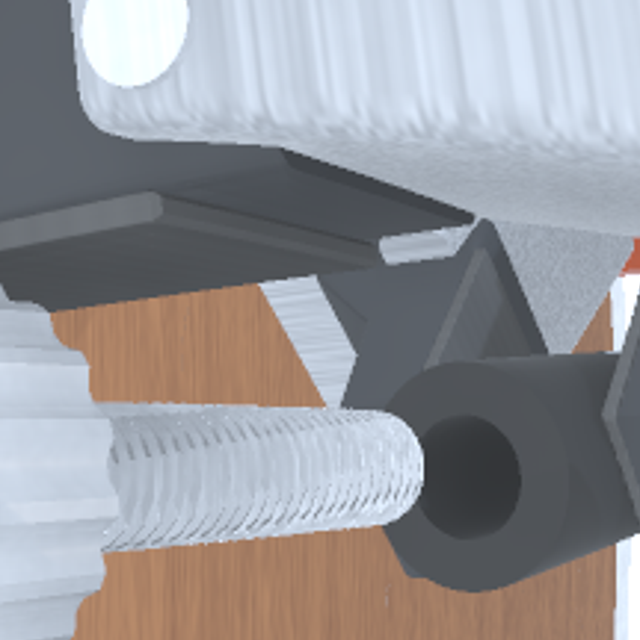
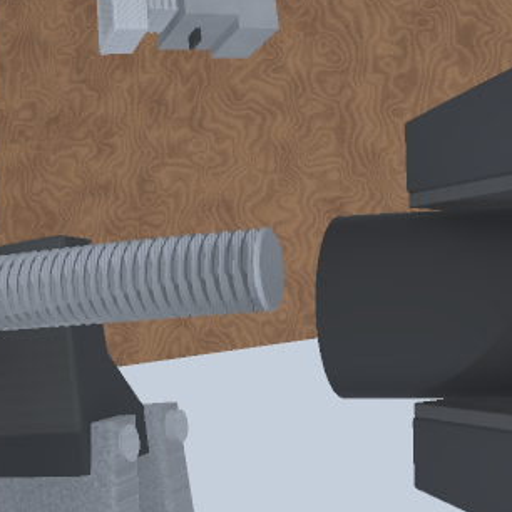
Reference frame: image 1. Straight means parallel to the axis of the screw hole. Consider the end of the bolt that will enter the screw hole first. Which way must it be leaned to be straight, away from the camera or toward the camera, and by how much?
Toward the camera, 2°

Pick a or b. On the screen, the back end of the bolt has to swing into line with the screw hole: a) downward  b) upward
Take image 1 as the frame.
a

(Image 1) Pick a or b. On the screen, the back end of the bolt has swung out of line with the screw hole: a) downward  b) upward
b

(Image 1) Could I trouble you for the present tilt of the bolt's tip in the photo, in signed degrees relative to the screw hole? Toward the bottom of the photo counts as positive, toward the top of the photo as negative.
+4°

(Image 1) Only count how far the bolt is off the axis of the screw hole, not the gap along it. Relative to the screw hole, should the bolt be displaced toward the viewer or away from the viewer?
Toward the viewer

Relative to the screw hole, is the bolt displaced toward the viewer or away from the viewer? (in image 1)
Away from the viewer

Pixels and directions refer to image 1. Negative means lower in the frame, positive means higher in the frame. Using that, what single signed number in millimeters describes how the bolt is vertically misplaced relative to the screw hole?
+1.9 mm

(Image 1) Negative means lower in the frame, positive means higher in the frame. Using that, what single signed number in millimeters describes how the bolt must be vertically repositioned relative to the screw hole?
-1.9 mm

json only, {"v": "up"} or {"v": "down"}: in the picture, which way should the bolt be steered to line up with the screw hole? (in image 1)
{"v": "down"}
